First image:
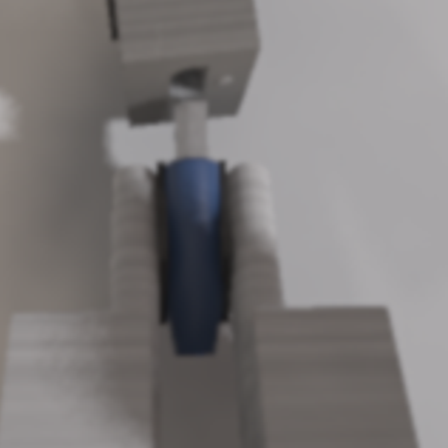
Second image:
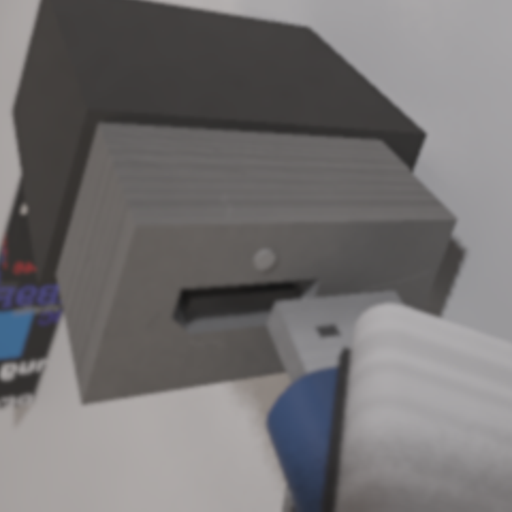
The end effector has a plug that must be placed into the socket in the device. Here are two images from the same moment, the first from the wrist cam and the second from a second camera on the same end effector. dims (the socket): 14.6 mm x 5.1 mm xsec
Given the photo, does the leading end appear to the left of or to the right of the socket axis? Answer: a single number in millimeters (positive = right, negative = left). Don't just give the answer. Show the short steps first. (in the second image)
Leading end at [329, 311], socket at [247, 305]
Gap along the axis ≈ 2.1 mm
Pushed straight in, it lands at [320, 297]
Its miss has a component of 68.4 px right
Scale that way ≈ 10.63 px/mm
Offset = 68.4 / 10.63 = 6.4 mm
=> 6.4
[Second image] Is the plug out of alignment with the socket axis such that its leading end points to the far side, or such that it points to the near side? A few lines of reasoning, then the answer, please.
If it were straight, the plug would be seen about 51° from end-on
It's seen about 55° from end-on
Its tail end leans 55 - 51 = 4° to the far side, so its leading end points to the near side
=> near side
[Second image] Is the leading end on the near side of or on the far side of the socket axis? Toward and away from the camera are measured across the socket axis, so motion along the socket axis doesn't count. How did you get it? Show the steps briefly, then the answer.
The second image: leading end at [329, 311], socket at [247, 305]
The first image: leading end at [189, 111], socket at [188, 83]
Let g be the gap along the axis, d the offset away from the second image's camera, and s the offset to the right in the second image
s ≈ 6.4 mm
In the second image it looks 4.7 mm out along the axis: 0.73 g + 0.68 d - 0.04 s = 4.7
In the first image it looks -0.4 mm across the axis (right is positive): -0.81 d + 0.58 s = -0.4
Solving: g = 2.1 mm, d = 5.1 mm
=> far side
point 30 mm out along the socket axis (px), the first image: [215, 295]
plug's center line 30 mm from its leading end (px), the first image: [193, 315]
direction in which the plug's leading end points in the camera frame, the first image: [-0.02, -0.96, 0.28]
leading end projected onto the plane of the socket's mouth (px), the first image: [187, 98]
